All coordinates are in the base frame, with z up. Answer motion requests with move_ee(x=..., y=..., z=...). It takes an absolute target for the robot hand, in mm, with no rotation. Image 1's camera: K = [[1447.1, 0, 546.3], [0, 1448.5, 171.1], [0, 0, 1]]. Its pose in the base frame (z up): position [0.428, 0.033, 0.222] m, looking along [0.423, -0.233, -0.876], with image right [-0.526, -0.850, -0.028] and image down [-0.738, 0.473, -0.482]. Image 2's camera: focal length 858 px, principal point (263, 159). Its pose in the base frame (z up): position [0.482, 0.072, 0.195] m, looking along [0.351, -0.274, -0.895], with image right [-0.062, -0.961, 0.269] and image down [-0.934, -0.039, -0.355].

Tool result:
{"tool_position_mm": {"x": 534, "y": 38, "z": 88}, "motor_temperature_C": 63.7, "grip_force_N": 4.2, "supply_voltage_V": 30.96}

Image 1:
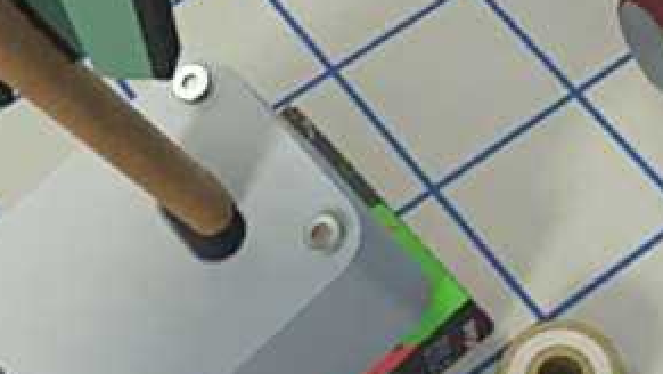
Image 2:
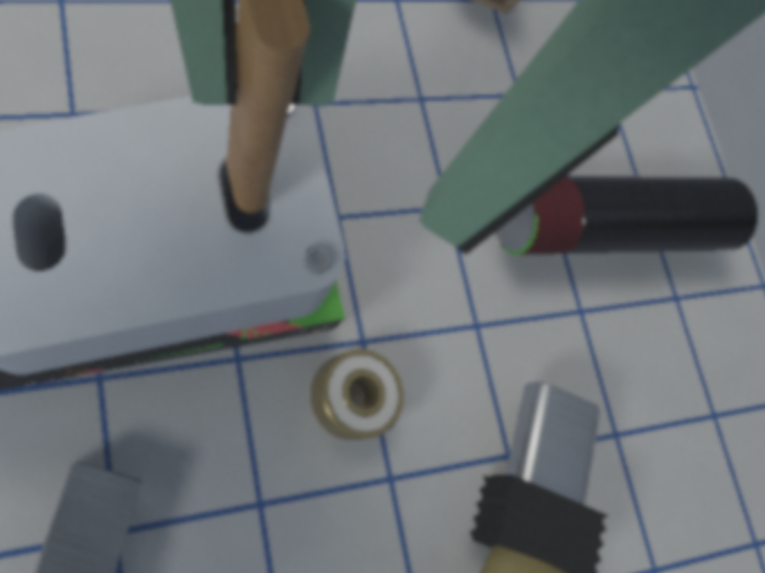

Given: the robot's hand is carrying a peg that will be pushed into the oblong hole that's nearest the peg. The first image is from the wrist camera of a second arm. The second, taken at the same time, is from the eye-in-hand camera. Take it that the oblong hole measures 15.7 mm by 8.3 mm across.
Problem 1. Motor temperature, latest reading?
63.7 C
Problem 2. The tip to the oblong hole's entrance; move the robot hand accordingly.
move_ee(x=531, y=38, z=87)
